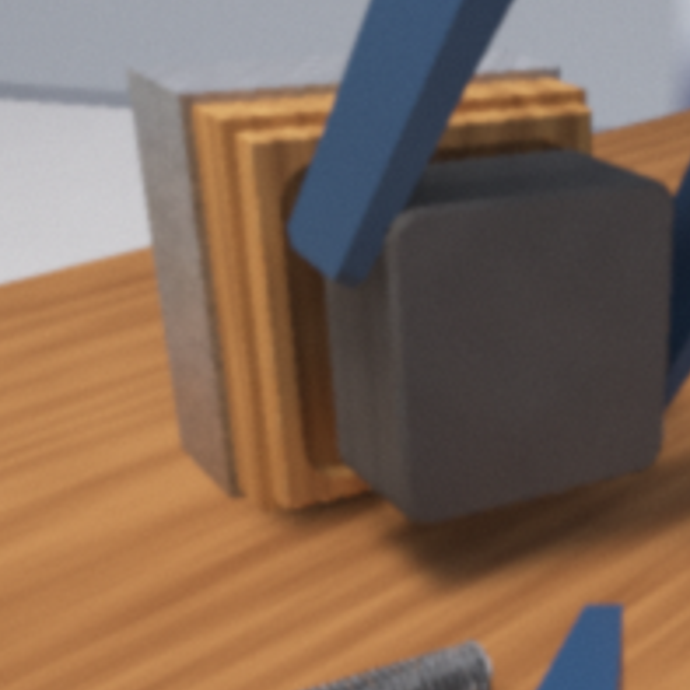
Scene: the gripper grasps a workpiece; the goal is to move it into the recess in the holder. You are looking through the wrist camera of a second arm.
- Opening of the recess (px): (440,310)
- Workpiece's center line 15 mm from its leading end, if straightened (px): (514,339)
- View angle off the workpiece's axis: 33°
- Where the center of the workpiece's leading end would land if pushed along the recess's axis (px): (442,297)
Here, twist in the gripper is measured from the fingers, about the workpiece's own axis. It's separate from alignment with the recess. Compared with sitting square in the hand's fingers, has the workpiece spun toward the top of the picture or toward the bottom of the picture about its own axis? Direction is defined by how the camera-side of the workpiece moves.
Down
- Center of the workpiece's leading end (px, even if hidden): (464,310)
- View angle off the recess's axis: 32°
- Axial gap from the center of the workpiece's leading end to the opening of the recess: 7 mm
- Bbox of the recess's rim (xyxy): [275, 134, 573, 485]
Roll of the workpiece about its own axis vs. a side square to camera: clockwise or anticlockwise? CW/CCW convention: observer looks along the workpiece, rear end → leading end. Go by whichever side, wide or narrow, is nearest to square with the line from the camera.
Anticlockwise
